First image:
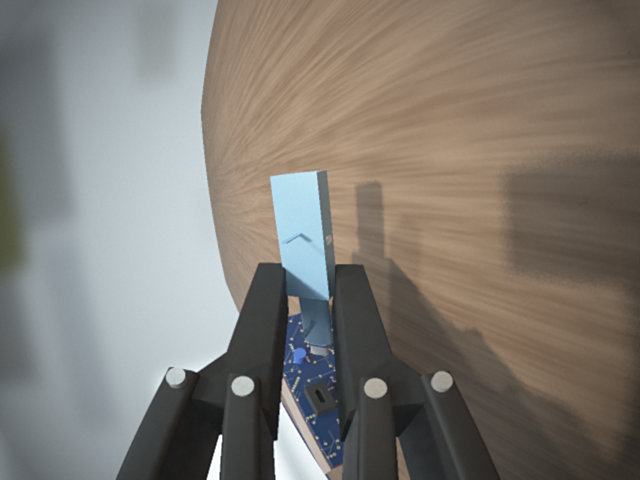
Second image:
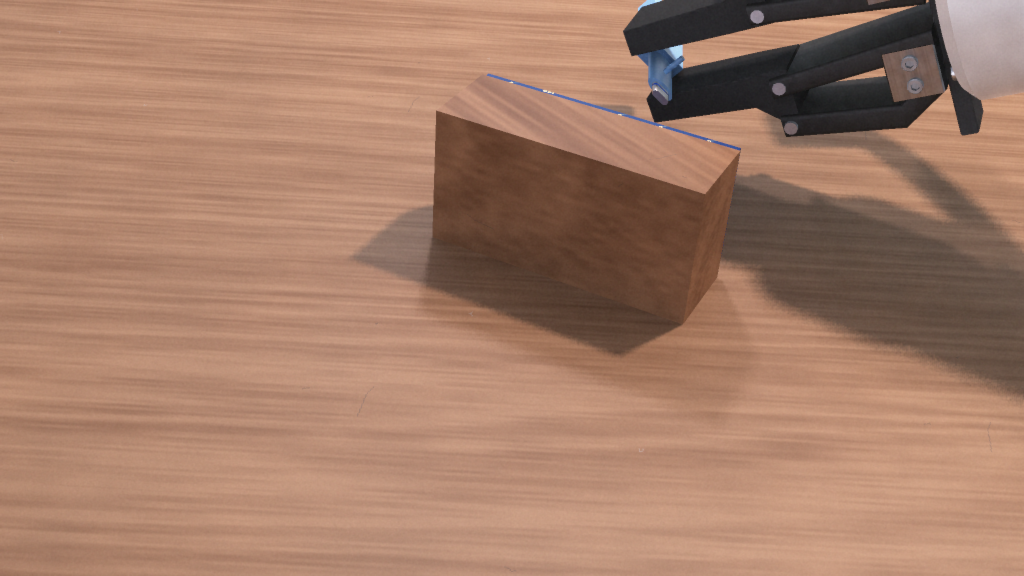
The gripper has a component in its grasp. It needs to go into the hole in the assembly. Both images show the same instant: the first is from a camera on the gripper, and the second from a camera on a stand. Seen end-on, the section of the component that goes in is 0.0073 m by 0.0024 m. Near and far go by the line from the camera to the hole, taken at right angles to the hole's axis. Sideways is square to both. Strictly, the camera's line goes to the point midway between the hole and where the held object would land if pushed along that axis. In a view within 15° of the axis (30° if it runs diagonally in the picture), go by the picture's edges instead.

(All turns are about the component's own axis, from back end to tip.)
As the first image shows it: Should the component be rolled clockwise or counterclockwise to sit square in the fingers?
counterclockwise
